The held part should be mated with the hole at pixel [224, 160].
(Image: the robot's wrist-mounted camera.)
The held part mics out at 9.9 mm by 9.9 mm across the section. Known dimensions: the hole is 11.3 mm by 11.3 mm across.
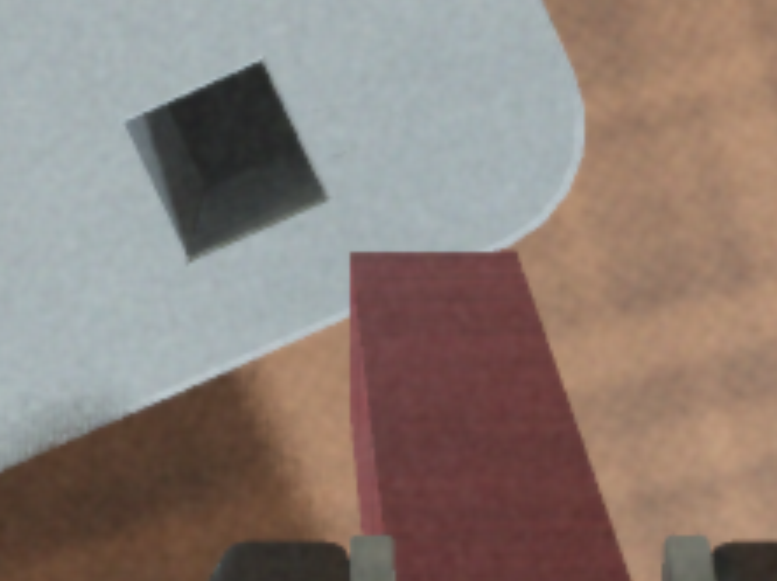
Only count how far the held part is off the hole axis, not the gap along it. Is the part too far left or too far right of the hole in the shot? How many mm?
Right, 14.5 mm

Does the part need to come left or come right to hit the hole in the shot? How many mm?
Left, 14.5 mm

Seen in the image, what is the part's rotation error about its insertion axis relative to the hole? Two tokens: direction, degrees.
clockwise 25

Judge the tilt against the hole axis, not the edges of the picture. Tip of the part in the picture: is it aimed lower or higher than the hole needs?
higher

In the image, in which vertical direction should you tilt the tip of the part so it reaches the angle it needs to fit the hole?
Down

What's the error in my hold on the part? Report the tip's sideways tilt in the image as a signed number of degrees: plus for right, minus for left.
-2°

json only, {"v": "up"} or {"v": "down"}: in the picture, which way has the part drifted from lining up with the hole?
{"v": "down"}

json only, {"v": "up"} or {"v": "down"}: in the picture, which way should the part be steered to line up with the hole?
{"v": "up"}

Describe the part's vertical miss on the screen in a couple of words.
Too far down
